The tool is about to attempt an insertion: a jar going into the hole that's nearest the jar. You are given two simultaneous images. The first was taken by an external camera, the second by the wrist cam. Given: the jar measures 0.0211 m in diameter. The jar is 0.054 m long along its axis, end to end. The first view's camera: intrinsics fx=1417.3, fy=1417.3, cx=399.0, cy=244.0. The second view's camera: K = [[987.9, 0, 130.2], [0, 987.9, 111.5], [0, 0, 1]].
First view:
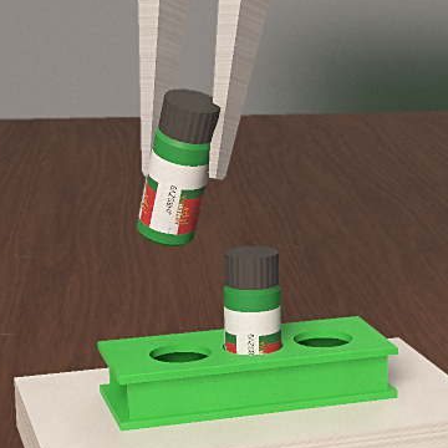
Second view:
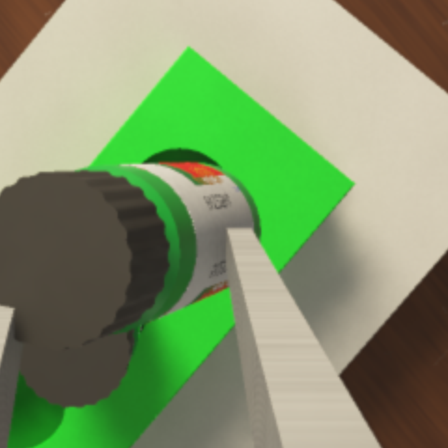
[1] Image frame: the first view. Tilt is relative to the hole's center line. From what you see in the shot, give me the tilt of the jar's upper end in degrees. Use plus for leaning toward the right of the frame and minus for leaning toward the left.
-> 12°
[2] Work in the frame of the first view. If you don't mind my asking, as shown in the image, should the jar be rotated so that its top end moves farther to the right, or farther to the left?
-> Its top end should move 12° farther to the left.
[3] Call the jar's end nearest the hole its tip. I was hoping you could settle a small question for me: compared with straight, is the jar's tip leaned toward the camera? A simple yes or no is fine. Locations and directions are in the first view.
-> No
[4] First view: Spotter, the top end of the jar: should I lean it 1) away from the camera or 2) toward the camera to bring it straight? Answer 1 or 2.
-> 1
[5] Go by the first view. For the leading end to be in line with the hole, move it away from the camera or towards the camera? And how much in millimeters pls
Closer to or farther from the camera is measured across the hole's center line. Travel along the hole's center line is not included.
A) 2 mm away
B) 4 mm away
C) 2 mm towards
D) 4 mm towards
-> C
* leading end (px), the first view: [165, 235]
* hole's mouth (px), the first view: [180, 353]
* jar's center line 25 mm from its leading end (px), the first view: [177, 174]
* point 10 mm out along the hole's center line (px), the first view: [179, 327]
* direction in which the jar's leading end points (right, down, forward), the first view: [-0.25, 0.87, 0.43]
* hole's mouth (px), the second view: [179, 202]
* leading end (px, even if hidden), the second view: [201, 227]
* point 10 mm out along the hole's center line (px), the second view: [178, 208]
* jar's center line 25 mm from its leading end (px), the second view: [144, 240]
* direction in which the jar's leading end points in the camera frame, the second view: [0.38, 0.04, 0.92]
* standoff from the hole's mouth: 45 mm
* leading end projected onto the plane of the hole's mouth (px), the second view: [200, 195]
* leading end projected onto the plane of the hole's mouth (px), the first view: [168, 352]
